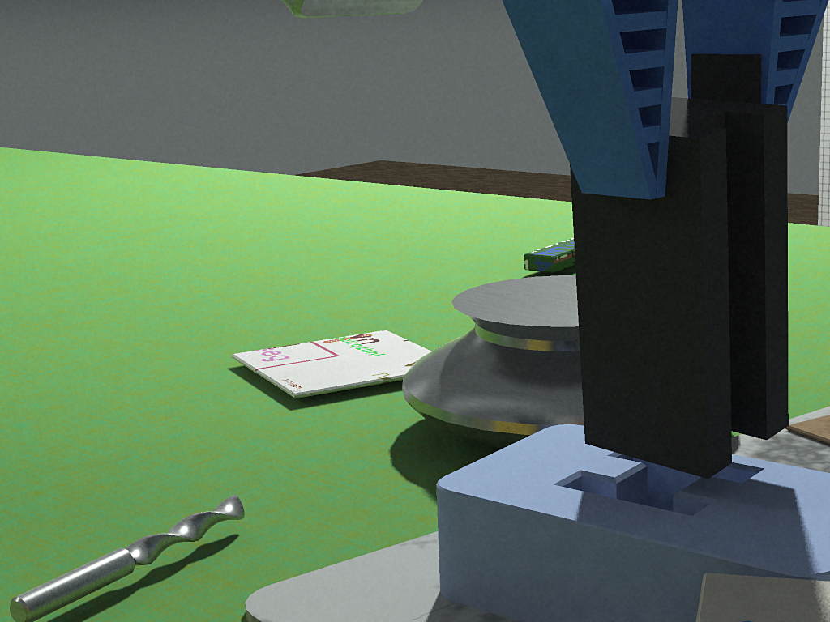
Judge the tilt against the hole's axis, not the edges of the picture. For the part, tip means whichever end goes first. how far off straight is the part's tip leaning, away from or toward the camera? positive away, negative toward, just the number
+6.1°

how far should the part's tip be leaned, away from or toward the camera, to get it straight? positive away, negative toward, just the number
-6.1°

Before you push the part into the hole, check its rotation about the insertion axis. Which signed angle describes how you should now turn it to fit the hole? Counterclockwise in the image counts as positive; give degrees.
+5.9°

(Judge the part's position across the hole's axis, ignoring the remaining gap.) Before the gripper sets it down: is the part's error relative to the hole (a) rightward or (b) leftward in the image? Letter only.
a

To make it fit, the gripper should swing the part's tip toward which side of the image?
Left

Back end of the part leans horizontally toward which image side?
Left

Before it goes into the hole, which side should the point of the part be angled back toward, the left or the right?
It should be angled back toward the left.

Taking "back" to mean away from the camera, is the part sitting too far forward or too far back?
too far back

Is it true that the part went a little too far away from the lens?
Yes

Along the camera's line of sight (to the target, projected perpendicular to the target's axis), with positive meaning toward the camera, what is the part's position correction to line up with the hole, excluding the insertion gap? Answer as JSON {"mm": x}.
{"mm": 3}
